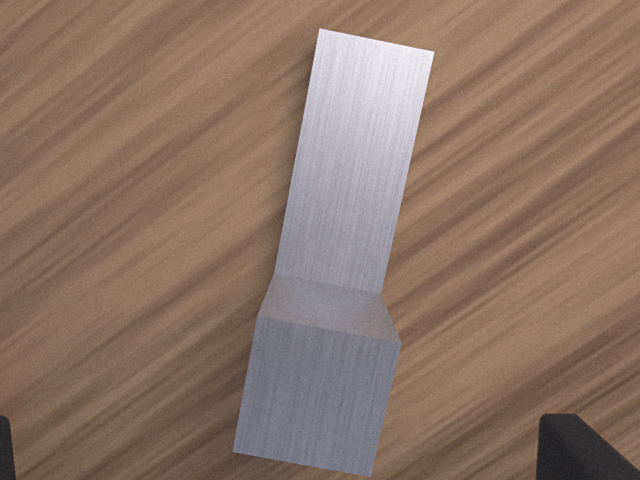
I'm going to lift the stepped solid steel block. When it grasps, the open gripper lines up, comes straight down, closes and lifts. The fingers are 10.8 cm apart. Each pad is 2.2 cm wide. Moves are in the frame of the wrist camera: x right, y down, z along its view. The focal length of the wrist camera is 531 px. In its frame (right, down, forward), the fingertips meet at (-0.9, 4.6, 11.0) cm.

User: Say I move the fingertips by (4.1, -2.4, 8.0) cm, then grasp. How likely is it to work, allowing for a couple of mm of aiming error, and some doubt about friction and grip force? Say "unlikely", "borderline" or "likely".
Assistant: borderline
